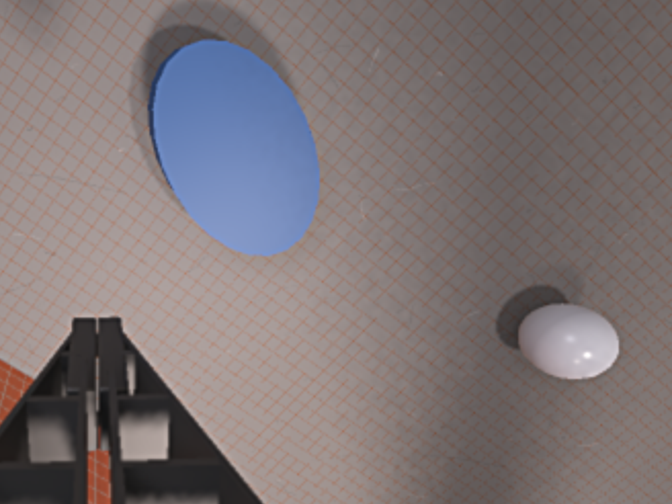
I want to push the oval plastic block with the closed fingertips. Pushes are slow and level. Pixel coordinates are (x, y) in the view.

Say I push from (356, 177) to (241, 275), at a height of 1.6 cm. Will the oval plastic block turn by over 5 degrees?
Yes.
